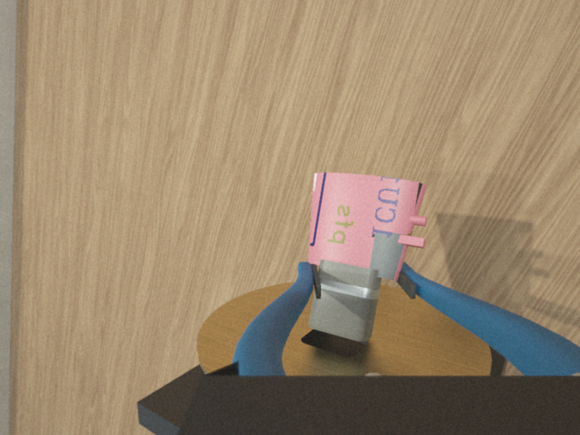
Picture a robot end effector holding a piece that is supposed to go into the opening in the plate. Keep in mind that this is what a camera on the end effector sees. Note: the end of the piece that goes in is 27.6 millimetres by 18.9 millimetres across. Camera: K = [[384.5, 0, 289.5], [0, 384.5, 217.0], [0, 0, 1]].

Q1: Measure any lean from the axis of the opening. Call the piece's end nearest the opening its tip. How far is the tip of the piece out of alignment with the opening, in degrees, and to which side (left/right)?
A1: 10 degrees, left
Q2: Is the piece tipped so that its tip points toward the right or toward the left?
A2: Its tip points toward the left.
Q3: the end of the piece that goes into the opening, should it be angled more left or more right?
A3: right
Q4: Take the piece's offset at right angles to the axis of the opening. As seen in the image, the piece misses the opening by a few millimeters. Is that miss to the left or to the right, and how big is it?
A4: To the right, 2.7 mm
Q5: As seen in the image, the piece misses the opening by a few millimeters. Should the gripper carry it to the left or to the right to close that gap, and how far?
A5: To the left, 2.7 mm
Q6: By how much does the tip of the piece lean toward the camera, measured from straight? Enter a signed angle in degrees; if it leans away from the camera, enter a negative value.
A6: 18°
